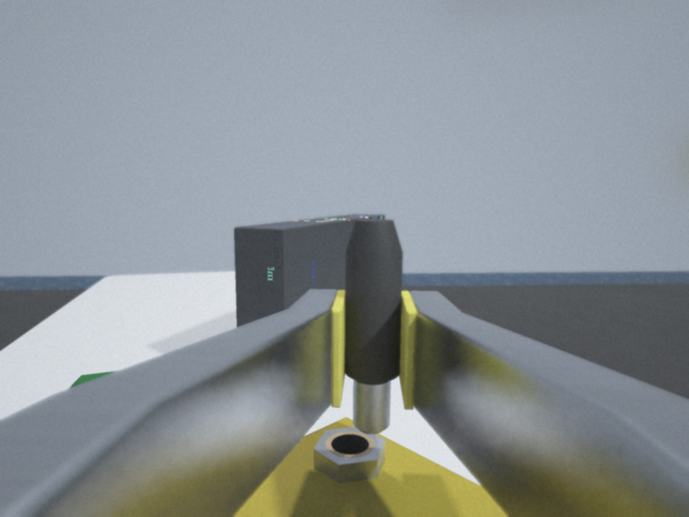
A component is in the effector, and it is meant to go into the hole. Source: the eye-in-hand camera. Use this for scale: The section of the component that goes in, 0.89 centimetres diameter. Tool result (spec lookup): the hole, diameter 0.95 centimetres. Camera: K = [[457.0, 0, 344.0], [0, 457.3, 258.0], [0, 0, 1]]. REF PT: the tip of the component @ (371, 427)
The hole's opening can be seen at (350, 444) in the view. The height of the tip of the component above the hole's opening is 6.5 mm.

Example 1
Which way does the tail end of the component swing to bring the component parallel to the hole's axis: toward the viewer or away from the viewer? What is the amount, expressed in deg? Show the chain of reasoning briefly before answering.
If it were straight, the component would be seen about 62° from end-on
It's seen about 61° from end-on
Its tail end leans 62 - 61 = 1° toward the viewer, so its tip points away from the viewer
=> 1 degree away

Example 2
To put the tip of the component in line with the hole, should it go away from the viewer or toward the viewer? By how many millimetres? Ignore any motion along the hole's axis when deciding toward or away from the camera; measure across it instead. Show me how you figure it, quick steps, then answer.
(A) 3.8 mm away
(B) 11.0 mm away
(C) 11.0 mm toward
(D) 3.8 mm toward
Tip at (371, 427), hole at (350, 444)
Gap along the axis ≈ 6.5 mm
Pushed straight in, it lands at (370, 453)
Its miss has a component of 8.5 px toward the viewer
Scale that way ≈ 2.26 px/mm
Offset = 8.5 / 2.26 = 3.8 mm
=> A

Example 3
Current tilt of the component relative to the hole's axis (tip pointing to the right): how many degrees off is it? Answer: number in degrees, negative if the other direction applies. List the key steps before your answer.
Tip at (371, 427)
30 mm back along its center line: (373, 304)
If it were straight, that would be at (373, 304)
The difference has a component of 0.0 px to the left
At about 4.39 px/mm, that's 0.0 / 4.39 = 0.0 mm
Its tail end leans asin(0.0 / 30) = 0° that way
=> 0

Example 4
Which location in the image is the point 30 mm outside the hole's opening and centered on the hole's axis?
(351, 327)

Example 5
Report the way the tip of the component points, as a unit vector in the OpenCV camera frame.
[-0.01, 0.99, 0.15]
